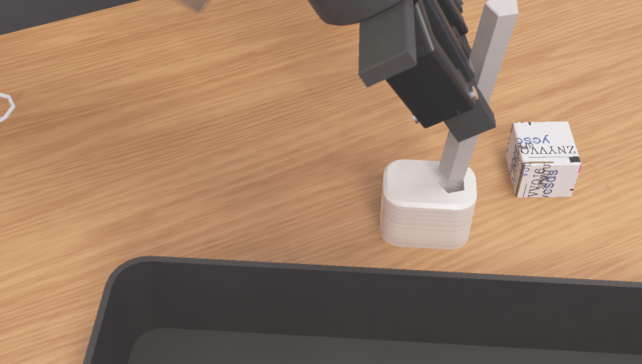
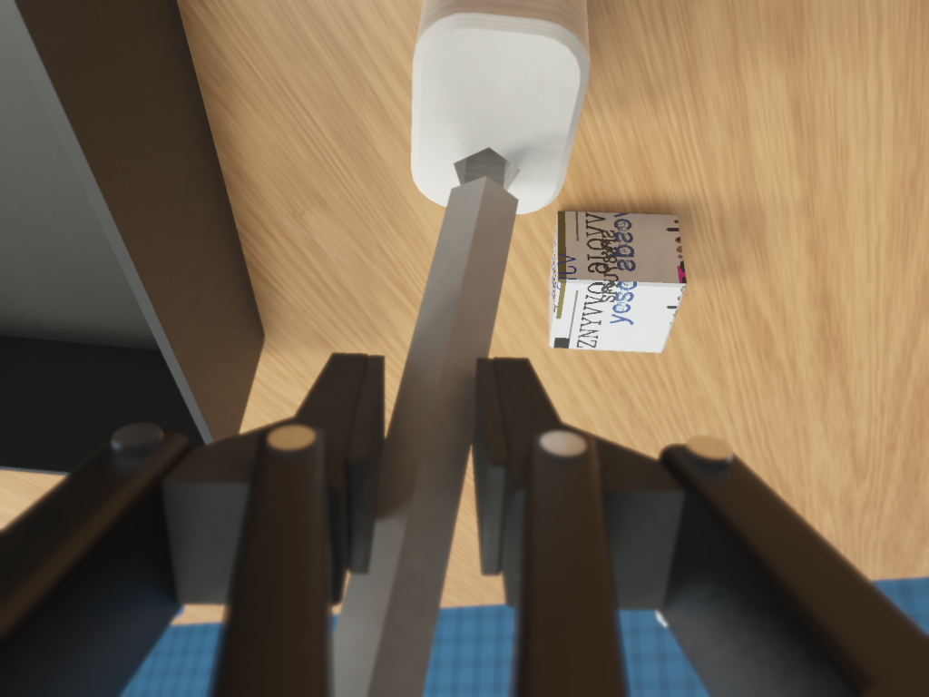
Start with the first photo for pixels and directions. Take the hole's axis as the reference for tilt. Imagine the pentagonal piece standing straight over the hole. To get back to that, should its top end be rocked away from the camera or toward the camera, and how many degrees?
Away from the camera, 5.7 degrees.

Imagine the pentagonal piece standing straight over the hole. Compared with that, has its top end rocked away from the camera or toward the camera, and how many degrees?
Toward the camera, 5.7 degrees.

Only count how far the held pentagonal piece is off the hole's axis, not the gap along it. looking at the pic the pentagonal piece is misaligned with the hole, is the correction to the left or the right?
to the right

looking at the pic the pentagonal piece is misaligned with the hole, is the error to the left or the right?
to the left

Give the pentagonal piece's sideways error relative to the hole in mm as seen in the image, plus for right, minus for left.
-1 mm

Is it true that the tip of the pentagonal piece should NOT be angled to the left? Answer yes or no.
yes
